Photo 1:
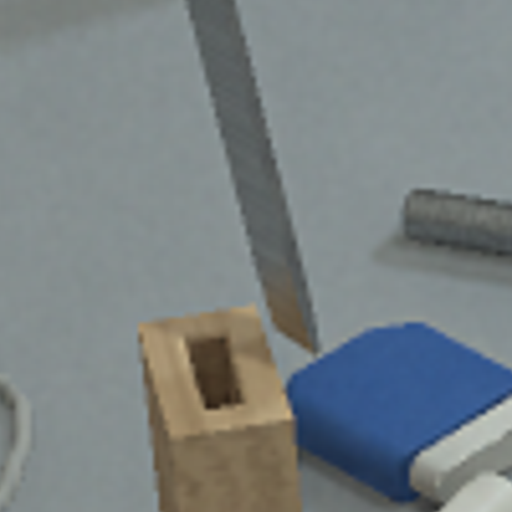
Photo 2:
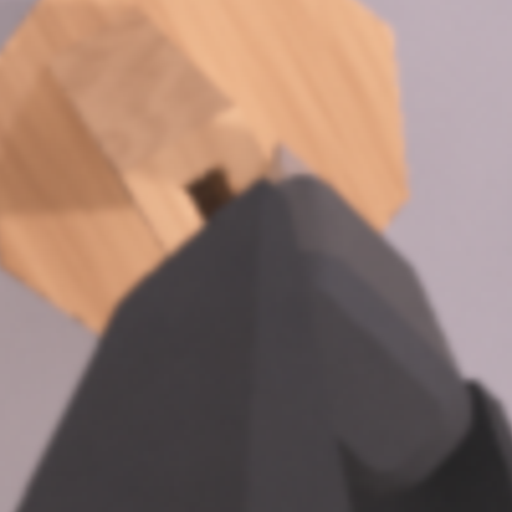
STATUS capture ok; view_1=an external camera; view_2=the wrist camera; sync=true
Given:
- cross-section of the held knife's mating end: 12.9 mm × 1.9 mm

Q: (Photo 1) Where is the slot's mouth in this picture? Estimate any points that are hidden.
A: (213, 370)

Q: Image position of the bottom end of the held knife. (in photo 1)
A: (297, 340)

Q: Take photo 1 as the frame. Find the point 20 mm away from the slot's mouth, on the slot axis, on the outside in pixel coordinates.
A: (199, 241)

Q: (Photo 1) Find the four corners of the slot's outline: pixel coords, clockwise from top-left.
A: (184, 339), (222, 333), (244, 401), (204, 408)

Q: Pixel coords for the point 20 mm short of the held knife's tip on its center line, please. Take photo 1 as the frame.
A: (261, 200)

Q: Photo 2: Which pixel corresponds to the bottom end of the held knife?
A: (315, 180)

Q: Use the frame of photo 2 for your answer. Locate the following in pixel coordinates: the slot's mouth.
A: (234, 234)

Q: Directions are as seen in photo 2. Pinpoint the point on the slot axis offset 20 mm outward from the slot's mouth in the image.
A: (270, 279)

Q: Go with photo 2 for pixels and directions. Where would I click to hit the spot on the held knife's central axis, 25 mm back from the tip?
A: (319, 202)

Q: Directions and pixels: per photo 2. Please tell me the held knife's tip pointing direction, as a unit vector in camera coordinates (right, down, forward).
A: [-0.03, -0.17, 0.98]

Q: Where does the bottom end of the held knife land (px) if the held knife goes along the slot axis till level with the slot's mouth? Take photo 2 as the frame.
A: (312, 177)

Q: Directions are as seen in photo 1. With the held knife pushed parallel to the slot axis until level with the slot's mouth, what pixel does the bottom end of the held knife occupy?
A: (298, 351)

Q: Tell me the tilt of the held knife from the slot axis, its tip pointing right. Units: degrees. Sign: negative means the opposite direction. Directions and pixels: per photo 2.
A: 12

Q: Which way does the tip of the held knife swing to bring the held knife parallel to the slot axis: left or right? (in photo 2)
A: left

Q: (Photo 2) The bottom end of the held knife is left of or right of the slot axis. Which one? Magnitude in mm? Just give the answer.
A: 9.5 mm right

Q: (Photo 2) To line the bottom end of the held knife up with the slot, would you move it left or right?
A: left

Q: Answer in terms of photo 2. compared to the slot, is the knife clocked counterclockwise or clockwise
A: counterclockwise

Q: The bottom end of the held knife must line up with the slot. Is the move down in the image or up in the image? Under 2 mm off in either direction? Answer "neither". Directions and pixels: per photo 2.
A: down

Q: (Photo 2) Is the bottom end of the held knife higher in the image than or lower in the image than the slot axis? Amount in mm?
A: 6.4 mm higher

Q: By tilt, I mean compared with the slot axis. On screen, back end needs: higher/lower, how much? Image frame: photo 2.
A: Lower, 8°

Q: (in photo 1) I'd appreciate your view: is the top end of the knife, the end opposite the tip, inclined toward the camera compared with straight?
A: No

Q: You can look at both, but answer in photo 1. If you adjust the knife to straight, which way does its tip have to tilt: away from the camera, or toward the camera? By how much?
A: Away from the camera, 12 degrees
